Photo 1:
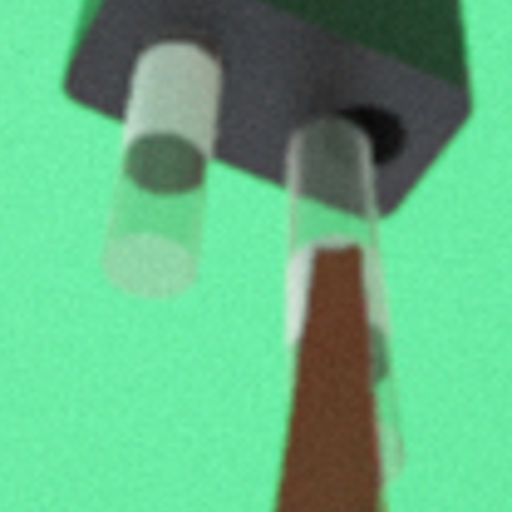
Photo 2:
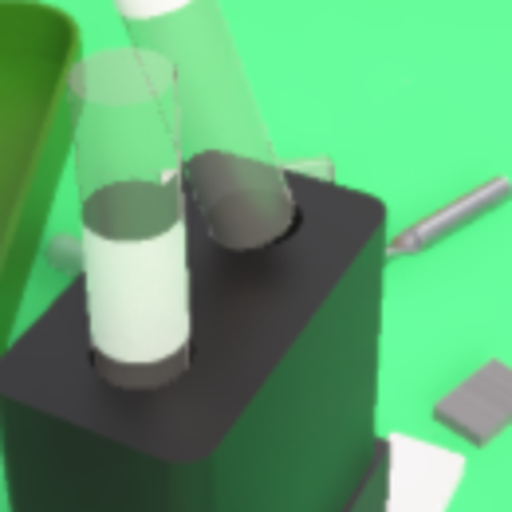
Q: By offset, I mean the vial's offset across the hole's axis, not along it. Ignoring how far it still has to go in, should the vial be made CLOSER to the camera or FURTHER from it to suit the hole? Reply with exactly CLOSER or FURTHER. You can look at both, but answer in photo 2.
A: FURTHER
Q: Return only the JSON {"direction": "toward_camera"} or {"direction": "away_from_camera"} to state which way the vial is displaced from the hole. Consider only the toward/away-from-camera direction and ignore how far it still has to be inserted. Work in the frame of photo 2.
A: {"direction": "toward_camera"}
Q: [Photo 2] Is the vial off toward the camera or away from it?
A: toward
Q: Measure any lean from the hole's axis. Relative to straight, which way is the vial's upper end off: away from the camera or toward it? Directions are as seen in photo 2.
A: Its upper end is off away from the camera.
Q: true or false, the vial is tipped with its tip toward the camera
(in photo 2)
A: true
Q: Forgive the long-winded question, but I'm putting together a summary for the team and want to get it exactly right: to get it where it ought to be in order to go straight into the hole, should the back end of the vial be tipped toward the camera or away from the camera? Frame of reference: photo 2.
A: Toward
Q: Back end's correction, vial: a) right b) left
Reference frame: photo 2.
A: a
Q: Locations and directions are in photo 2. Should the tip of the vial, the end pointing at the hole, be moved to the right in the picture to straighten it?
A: No
